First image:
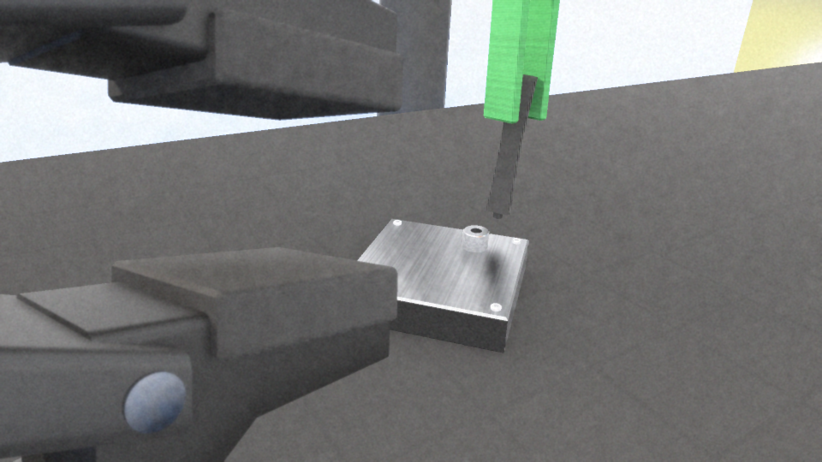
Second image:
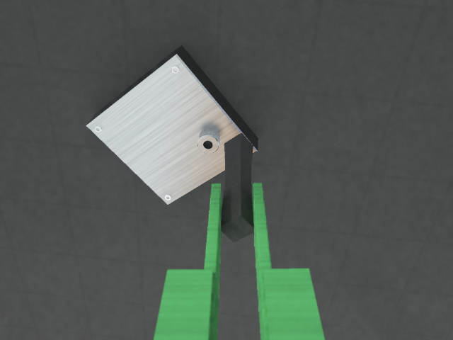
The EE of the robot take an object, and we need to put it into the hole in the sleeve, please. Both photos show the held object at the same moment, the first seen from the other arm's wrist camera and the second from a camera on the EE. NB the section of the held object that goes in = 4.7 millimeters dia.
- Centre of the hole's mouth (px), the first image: [476, 230]
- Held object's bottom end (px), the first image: [497, 216]
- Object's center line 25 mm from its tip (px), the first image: [506, 168]
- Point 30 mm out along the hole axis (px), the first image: [481, 168]
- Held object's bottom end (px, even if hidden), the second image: [238, 140]
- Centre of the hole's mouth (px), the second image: [208, 144]
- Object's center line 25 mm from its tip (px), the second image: [238, 168]
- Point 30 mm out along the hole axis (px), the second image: [200, 175]
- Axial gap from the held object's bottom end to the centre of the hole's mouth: 1.2 mm
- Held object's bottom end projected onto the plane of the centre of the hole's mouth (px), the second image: [238, 139]
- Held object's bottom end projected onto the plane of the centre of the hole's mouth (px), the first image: [497, 219]
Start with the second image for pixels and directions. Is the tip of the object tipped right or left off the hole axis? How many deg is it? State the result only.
3° left
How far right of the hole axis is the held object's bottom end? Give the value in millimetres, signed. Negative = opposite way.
16.0
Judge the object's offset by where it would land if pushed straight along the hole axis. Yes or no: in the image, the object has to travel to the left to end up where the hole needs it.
Yes
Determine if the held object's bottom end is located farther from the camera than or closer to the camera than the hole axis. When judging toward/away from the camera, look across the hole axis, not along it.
Closer
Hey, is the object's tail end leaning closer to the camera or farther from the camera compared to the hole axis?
Farther
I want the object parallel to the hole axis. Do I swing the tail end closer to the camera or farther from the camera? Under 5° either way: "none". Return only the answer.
none
